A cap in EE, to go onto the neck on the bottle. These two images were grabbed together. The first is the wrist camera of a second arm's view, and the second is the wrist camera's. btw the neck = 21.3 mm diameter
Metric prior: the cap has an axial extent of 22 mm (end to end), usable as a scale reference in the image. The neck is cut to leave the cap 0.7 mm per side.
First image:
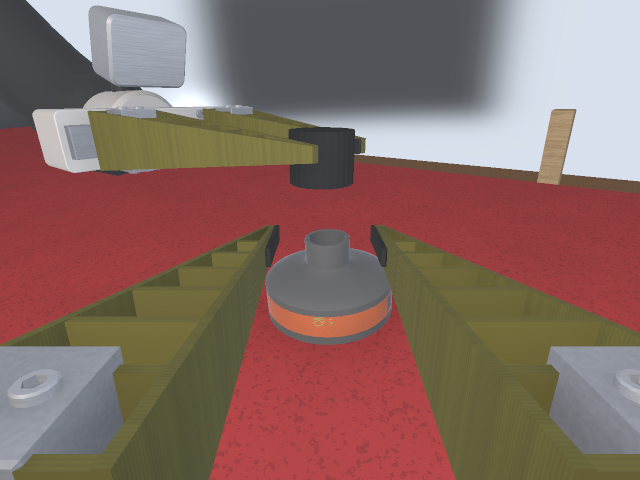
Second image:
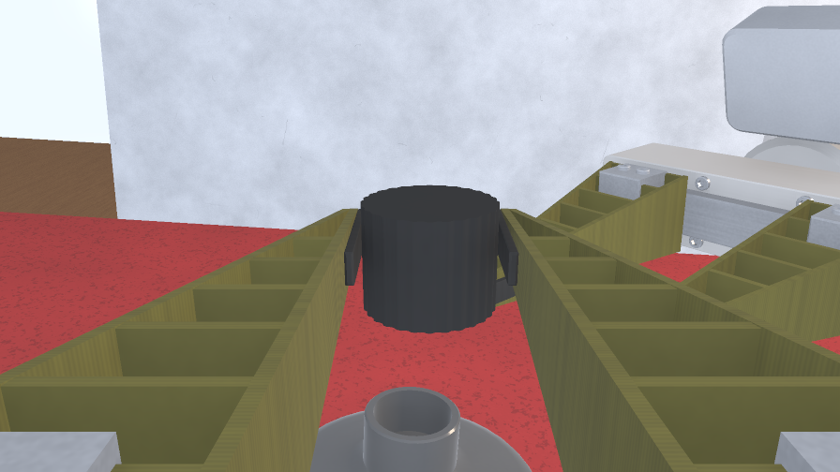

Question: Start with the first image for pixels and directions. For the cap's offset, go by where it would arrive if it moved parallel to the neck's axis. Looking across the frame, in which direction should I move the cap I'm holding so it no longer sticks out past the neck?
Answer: To the right.

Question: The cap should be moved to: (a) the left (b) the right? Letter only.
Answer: b

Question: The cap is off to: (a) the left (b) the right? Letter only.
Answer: a

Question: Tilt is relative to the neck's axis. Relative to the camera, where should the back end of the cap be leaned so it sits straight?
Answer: Toward the camera

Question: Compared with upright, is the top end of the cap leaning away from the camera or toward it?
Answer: away

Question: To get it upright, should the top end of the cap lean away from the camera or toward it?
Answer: toward

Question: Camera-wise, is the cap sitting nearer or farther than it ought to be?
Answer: nearer

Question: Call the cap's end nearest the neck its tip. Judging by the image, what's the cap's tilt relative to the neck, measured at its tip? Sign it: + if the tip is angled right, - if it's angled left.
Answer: -2.5°

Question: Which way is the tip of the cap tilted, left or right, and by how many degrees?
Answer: Left, 2.5 degrees
